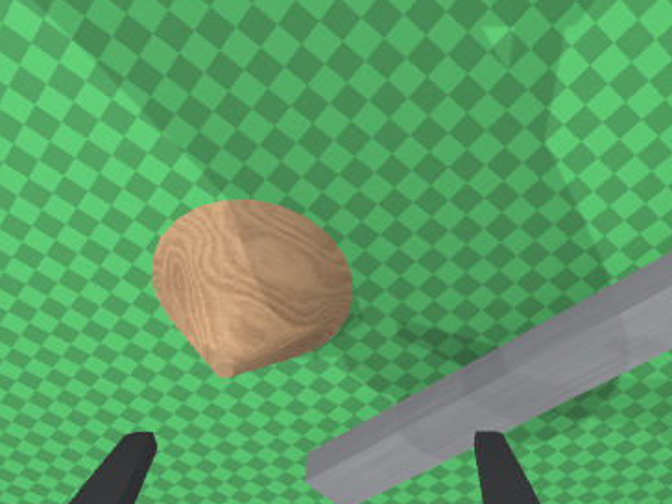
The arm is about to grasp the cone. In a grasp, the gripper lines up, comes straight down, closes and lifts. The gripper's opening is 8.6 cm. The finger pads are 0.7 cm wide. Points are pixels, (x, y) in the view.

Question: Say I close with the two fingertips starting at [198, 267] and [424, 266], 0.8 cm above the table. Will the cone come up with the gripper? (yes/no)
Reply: no
